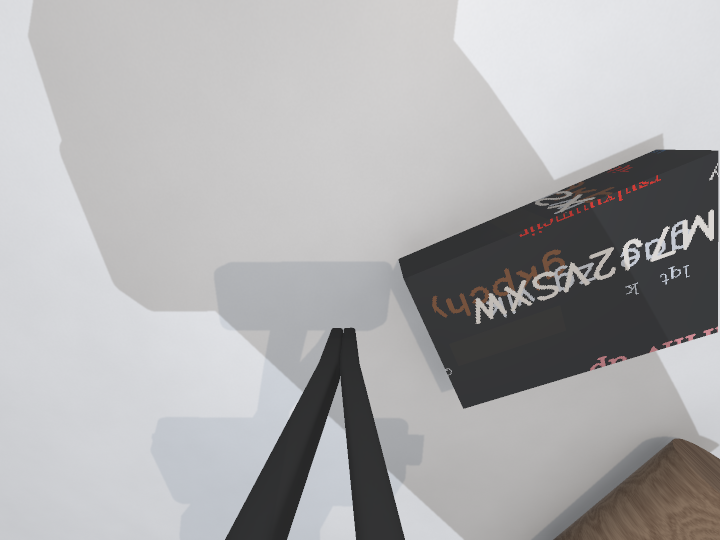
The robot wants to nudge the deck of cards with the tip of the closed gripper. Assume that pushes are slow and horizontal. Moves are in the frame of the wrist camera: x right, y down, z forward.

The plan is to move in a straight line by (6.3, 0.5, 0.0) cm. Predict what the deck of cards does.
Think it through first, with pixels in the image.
The push goes from (343, 338) to (513, 350).
In the image, it goes mostly right.
The center of mass is at (549, 293). Projected to the push's height, it's at (557, 300).
The push's line passes below the center of mass.
Pushing right, below the center of mass, turns it counterclockwise.
Answer: It slides, and turns counterclockwise by about 20° (seen from above).
